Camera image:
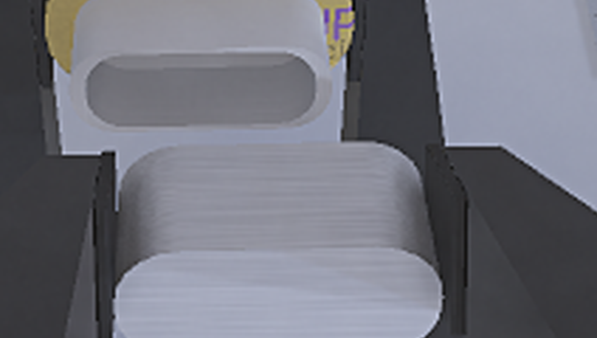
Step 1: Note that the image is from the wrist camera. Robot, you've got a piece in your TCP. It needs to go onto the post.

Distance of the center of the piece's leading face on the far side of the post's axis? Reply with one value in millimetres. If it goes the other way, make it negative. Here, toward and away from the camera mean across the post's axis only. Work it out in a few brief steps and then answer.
Leading end at (269, 195), post at (200, 90)
Gap along the axis ≈ 10.5 mm
Pushed straight on, it lands at (265, 134)
Its miss has a component of 47.8 px away from the camera
Scale that way ≈ 7.37 px/mm
Offset = 47.8 / 7.37 = 6.5 mm
=> +6.5

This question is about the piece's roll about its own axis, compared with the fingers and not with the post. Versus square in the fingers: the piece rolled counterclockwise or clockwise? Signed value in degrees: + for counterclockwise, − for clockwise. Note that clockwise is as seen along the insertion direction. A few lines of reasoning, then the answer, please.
Across its leading end, its midline runs from (119, 199) to (420, 192)
Square in the fingers, that would run from (119, 199) to (420, 192)
So it's rolled about 0°
=> 0

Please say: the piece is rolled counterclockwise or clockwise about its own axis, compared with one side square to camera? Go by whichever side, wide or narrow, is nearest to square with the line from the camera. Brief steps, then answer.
Across its leading end, its midline runs from (119, 199) to (420, 192)
Square to the camera, that would run from (119, 206) to (421, 184)
So it's rolled about 4° clockwise
=> clockwise

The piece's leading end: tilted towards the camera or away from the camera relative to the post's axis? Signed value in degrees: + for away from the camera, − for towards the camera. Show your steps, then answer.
If it were straight, the piece would be seen about 40° from end-on
It's seen about 40° from end-on
Its tail end leans 40 - 40 = 0°
=> 0

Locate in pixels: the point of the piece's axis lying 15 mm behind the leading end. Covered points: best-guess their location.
(277, 294)

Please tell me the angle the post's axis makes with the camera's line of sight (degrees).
36 degrees

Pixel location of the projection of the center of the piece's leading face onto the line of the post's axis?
(202, 150)

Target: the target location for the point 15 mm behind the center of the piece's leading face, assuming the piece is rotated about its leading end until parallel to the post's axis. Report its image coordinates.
(277, 294)
